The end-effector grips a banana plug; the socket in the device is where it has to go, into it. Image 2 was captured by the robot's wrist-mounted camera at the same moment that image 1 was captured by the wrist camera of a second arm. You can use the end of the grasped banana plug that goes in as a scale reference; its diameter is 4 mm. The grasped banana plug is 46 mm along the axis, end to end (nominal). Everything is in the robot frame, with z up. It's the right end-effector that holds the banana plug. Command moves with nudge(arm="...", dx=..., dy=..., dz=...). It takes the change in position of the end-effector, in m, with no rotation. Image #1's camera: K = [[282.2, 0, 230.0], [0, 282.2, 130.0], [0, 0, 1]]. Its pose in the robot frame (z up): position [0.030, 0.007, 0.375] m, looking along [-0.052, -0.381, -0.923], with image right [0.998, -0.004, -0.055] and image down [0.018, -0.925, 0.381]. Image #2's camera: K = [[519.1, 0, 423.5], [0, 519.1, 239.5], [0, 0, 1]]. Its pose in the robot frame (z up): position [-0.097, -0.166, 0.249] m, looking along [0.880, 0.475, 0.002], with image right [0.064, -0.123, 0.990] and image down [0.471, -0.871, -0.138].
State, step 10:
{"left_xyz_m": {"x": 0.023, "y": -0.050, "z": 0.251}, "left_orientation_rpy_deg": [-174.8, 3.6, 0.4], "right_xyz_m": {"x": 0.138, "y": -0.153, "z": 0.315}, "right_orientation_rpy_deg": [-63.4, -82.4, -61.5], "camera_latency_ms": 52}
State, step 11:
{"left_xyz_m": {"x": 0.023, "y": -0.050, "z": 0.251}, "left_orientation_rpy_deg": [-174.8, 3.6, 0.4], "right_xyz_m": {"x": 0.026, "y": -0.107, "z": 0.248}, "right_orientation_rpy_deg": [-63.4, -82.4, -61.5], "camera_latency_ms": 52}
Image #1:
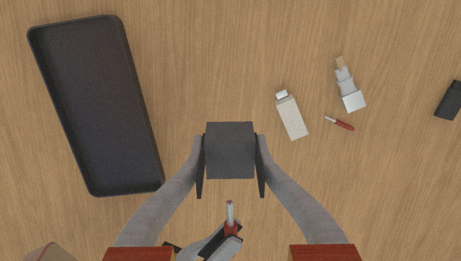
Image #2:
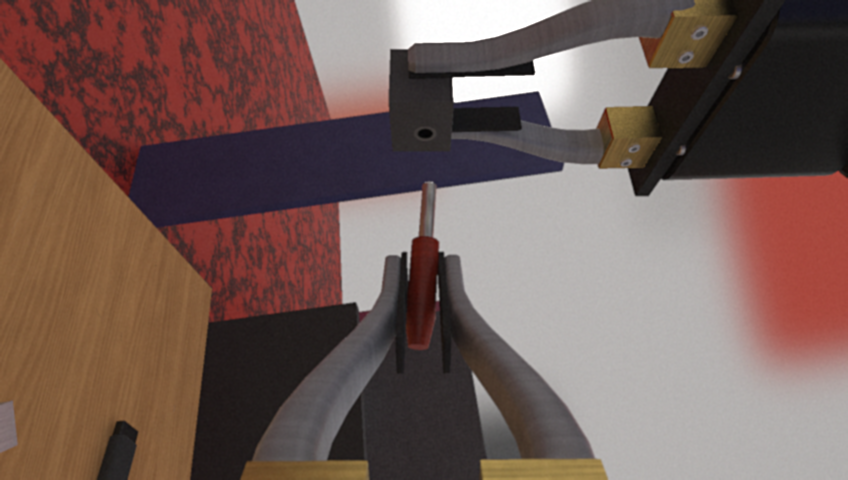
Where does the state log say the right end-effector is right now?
{"x": 0.026, "y": -0.107, "z": 0.248}

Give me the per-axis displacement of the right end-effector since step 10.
{"x": -0.112, "y": 0.046, "z": -0.067}
